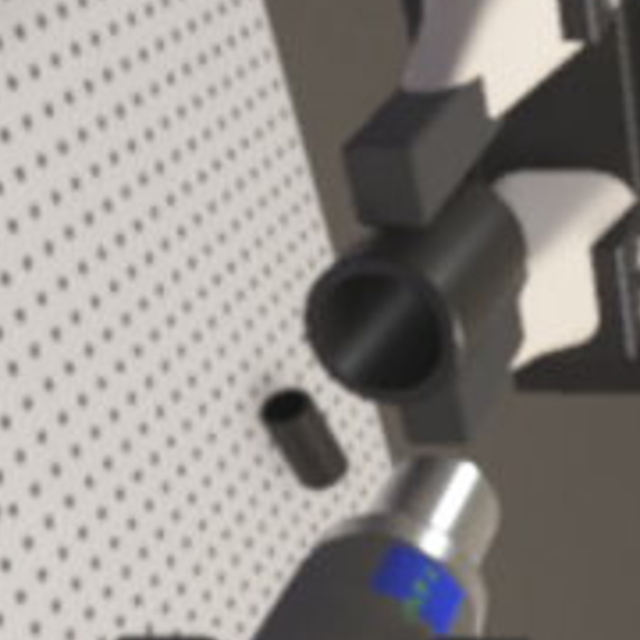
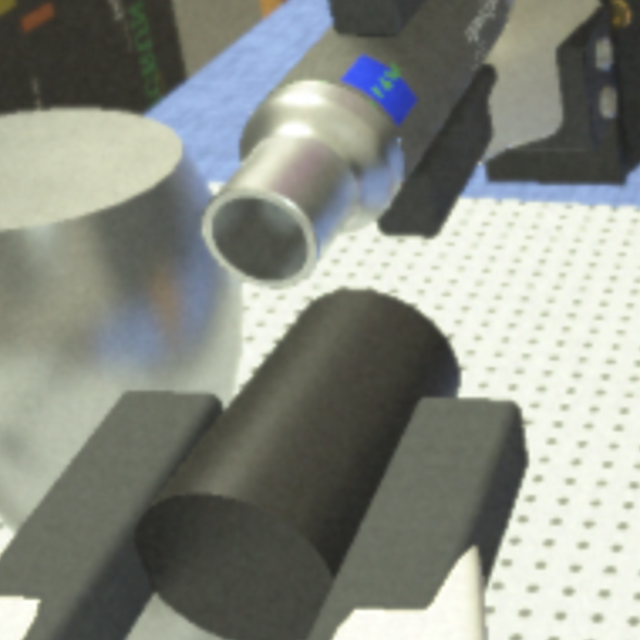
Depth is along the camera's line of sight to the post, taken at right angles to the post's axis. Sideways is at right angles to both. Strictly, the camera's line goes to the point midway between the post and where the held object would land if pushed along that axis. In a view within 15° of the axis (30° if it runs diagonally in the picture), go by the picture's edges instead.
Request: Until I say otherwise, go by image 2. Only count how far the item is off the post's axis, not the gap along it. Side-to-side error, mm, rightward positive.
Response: 14.9 mm
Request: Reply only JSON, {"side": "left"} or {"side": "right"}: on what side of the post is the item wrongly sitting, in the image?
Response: {"side": "right"}
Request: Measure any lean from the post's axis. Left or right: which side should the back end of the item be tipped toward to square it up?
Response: Right
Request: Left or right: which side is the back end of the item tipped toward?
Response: Left
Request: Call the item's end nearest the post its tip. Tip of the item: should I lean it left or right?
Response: Left.
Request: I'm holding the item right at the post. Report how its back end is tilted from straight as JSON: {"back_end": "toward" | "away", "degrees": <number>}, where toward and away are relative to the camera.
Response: {"back_end": "away", "degrees": 2}
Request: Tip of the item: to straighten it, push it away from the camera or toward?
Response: Away
